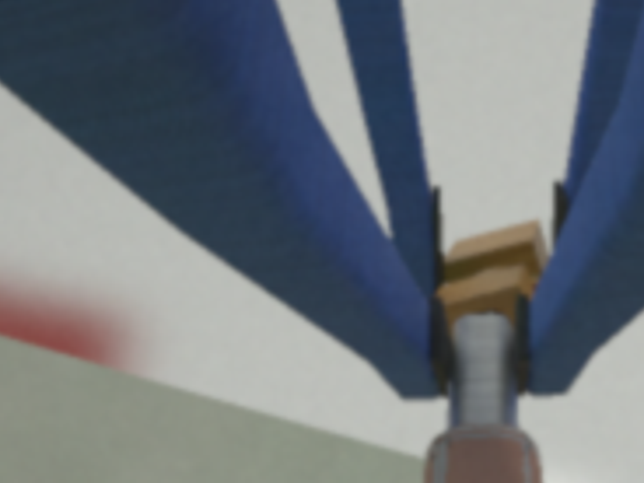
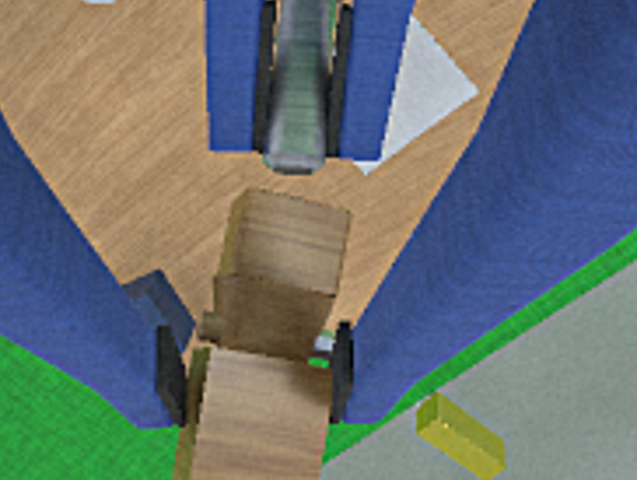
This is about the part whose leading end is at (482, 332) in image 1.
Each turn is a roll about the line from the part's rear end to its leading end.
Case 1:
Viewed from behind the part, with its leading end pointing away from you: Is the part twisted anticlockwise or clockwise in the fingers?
Clockwise
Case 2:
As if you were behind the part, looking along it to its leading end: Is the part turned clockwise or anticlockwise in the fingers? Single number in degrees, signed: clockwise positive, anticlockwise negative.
14
